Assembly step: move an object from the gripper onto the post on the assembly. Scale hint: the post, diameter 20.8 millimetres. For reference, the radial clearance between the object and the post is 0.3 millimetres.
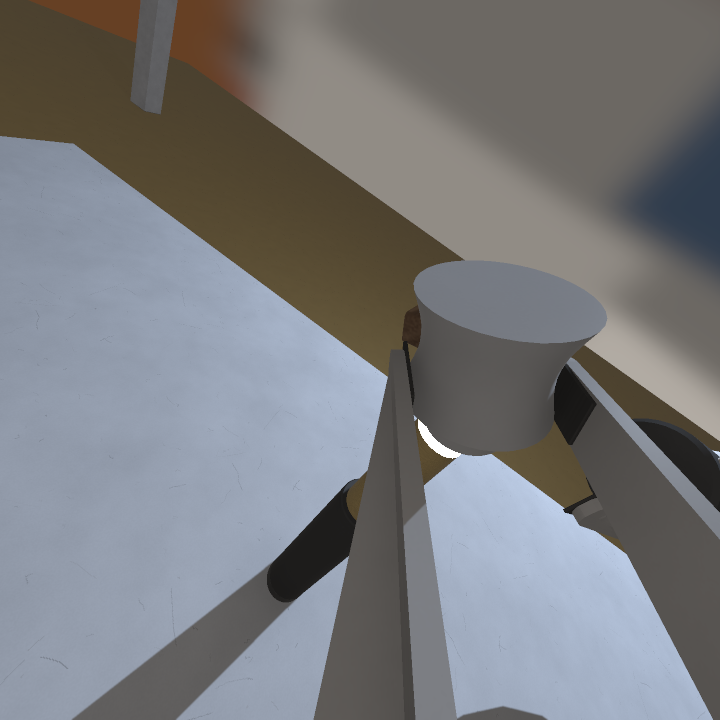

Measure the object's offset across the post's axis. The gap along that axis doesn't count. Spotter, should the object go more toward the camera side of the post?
No
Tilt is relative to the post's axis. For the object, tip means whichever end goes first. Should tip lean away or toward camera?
toward
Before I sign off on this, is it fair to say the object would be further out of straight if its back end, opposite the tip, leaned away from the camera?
No
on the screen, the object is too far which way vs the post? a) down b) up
a
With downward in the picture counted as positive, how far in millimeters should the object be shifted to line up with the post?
-3 mm
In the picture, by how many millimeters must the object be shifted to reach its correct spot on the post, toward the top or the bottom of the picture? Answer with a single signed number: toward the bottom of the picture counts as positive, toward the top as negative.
-3 mm
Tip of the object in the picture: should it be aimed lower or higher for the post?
higher
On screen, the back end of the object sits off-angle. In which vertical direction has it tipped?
Up
